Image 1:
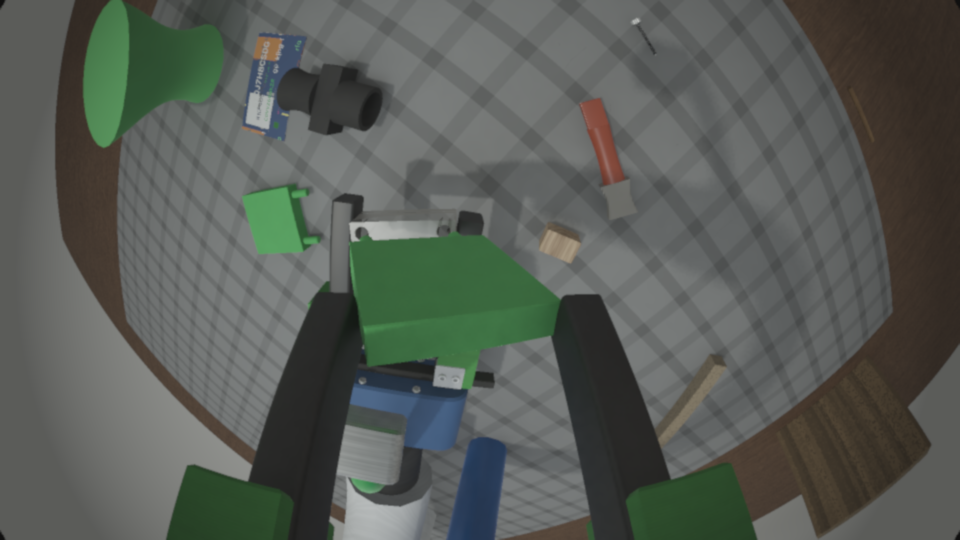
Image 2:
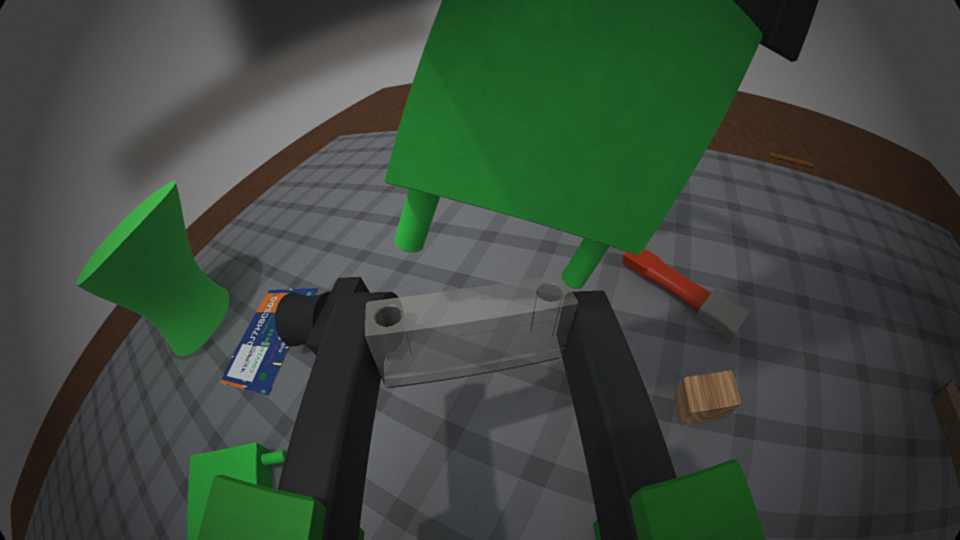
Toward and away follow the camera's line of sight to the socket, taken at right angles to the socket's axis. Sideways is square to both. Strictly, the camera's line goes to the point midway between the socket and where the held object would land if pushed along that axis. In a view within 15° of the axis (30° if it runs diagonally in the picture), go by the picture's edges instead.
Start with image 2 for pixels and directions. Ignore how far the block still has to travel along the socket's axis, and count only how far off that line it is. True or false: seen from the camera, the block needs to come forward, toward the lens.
True
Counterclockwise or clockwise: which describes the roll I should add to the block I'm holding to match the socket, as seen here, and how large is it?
Counterclockwise, 5.3°.
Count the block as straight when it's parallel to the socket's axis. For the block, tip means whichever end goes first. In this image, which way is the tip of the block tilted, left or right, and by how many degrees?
Left, 20.2 degrees
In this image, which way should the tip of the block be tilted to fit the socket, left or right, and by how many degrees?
Right, 20.2 degrees
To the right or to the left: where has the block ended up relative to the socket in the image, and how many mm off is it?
To the right, 5.8 mm
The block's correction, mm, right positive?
-5.8 mm
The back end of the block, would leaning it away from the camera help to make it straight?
No
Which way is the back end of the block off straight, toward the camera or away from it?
Away from the camera, by 2.6°.
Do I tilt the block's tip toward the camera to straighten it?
No.
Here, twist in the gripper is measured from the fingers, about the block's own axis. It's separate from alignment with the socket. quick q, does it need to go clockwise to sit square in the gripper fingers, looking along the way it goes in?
no
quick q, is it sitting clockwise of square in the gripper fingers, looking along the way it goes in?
yes
